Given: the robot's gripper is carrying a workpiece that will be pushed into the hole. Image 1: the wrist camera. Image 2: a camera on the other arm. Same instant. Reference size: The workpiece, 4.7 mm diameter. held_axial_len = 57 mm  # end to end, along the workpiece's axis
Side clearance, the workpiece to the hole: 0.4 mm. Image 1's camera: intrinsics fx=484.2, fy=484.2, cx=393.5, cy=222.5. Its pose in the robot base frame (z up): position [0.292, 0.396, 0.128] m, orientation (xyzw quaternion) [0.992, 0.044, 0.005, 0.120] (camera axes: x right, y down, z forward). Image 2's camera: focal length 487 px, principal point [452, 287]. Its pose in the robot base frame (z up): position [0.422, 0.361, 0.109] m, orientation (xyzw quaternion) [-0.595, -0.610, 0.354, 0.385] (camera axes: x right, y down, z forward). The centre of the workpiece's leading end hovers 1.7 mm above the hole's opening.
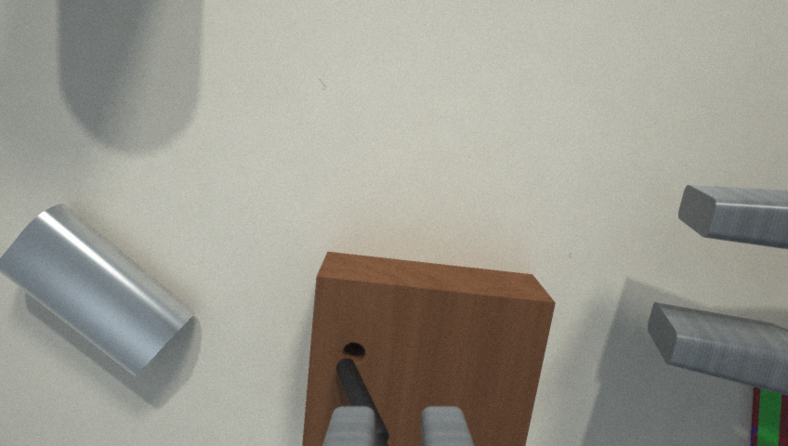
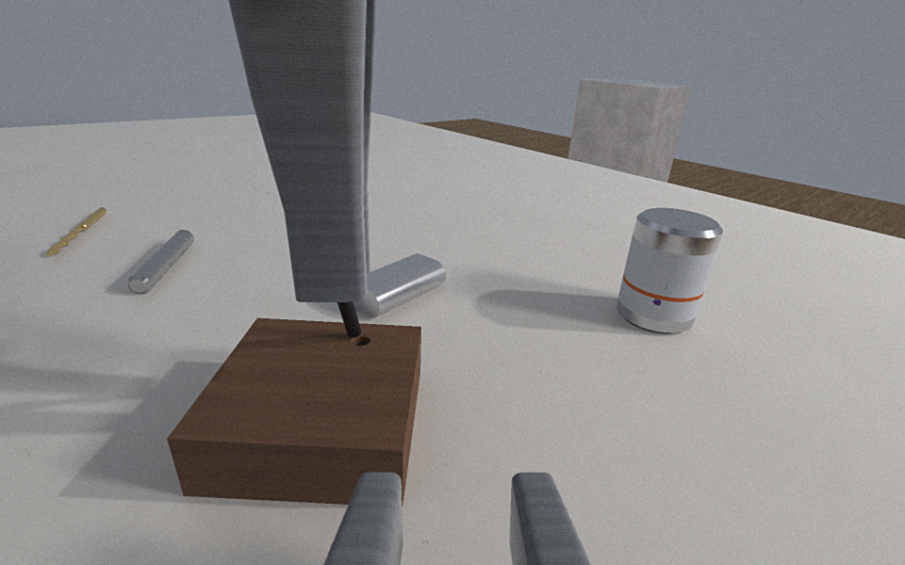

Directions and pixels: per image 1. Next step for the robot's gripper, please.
Tilt the workpiece's back end 21.6° left and 2.7° toward the camera, pivoting on its leading end. Move the workpiece 1.7 mm right and 2.5 mm toward the camera. Then push it straight in.
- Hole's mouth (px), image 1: [353, 353]
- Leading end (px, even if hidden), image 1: [344, 365]
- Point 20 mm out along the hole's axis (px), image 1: [345, 402]
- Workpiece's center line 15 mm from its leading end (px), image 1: [363, 405]
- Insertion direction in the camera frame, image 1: [0.00, -0.24, 0.97]
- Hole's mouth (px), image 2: [360, 340]
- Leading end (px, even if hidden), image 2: [354, 332]
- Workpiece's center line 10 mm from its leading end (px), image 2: [348, 313]
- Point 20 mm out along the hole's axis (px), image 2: [358, 286]
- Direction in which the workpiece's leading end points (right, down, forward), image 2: [0.03, 0.67, 0.75]
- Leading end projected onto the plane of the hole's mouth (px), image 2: [354, 337]
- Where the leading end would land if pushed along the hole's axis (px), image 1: [345, 361]
